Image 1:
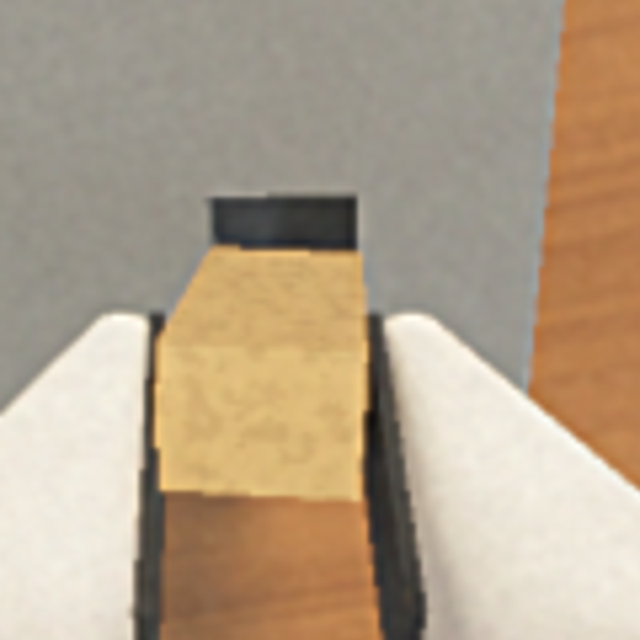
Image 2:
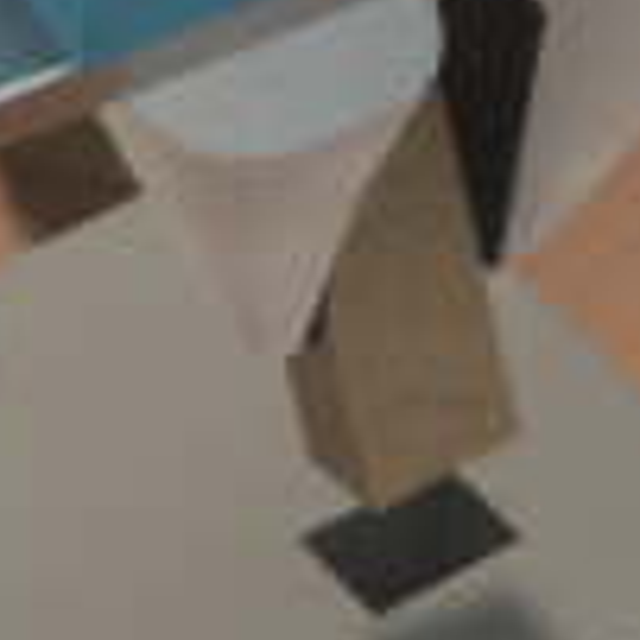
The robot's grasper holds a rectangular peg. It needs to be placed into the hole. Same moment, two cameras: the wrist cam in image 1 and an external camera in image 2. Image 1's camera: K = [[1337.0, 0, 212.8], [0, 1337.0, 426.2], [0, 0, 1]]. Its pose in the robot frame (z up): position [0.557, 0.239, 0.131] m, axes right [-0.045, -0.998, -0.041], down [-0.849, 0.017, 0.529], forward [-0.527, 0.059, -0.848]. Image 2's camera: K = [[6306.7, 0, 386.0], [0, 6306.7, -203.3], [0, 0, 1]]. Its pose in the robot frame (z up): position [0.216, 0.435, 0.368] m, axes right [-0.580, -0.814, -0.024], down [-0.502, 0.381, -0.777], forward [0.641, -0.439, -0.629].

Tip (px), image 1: (283, 306)
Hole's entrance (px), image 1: (282, 247)
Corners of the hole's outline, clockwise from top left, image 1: (206, 197), (356, 193), (355, 295), (211, 298)
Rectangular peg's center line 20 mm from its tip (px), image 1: (271, 363)
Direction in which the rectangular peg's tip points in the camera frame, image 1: [0.10, -0.30, 0.95]
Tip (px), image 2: (415, 447)
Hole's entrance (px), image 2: (410, 538)
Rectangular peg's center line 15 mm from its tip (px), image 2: (375, 287)
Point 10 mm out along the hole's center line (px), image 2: (407, 447)
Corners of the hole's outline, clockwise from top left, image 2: (297, 538), (444, 460), (524, 538), (376, 618)
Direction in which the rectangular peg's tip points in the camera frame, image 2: [0.20, 0.86, 0.47]
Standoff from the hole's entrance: 10.7 mm
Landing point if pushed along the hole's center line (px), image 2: (418, 544)
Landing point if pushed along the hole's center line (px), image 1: (283, 256)
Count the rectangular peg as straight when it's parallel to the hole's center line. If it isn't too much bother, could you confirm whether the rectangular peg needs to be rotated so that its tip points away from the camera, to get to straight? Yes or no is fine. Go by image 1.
No
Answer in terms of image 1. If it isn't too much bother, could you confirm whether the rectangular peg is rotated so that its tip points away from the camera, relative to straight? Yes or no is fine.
Yes
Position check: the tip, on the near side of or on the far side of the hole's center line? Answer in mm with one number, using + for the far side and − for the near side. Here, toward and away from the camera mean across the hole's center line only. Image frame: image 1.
0.9
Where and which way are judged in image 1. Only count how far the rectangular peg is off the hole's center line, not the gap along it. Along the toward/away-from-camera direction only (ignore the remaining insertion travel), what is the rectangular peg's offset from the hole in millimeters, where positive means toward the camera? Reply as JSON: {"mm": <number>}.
{"mm": -0.9}
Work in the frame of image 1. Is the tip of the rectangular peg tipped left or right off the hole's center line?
Right
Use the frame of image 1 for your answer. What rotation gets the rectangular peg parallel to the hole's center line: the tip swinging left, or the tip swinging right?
Left
